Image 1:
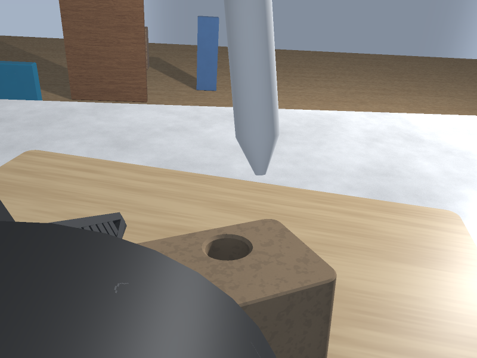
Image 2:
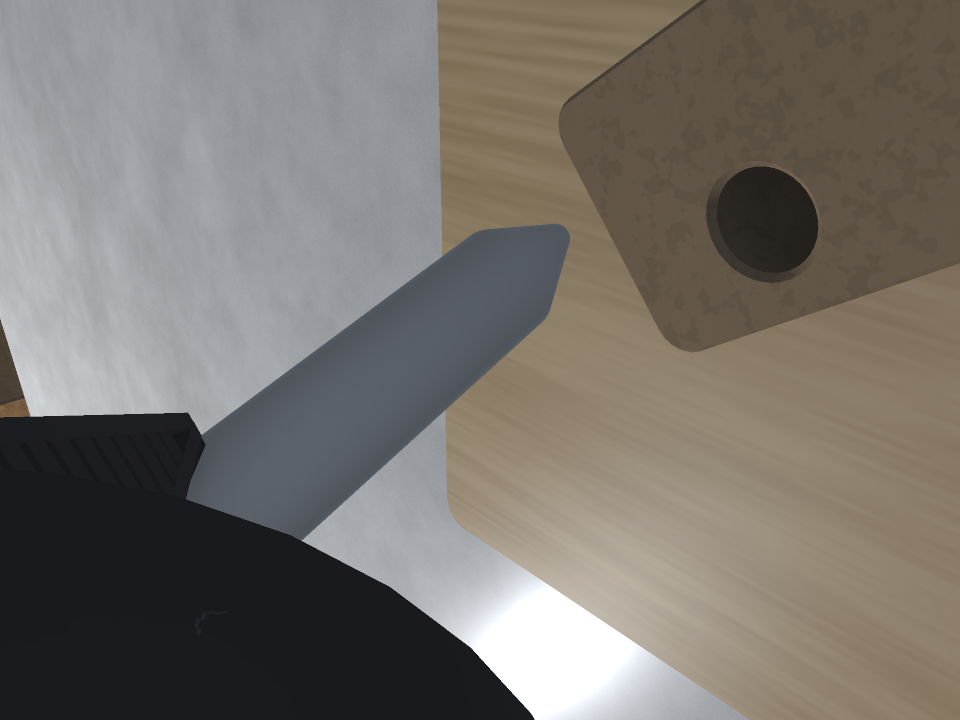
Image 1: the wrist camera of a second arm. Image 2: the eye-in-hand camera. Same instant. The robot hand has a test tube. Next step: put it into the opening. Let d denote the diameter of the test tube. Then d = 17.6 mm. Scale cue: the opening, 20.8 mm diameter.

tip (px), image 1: (260, 174)
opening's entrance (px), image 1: (227, 246)
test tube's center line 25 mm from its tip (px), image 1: (256, 112)
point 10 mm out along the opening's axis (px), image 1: (227, 227)
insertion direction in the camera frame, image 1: [-0.01, 0.94, 0.35]
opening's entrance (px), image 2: (761, 223)
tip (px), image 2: (559, 235)
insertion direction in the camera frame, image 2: [0.69, -0.40, 0.60]
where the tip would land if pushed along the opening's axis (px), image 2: (692, 167)
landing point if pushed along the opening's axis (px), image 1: (257, 259)
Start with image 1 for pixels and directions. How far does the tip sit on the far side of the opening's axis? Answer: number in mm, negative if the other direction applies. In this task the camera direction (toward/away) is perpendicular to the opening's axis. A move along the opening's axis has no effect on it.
-10.4
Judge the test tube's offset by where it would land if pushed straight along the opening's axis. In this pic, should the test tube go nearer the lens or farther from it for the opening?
Farther
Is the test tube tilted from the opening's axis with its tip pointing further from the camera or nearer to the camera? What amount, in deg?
7° nearer
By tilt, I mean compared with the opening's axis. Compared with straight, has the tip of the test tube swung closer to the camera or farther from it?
closer
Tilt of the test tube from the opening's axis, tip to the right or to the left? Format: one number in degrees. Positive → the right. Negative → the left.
6
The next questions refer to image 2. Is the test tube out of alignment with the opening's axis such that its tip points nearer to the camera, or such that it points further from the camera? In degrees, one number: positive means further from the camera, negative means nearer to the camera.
2
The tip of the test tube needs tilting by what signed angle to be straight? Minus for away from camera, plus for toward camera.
+2°
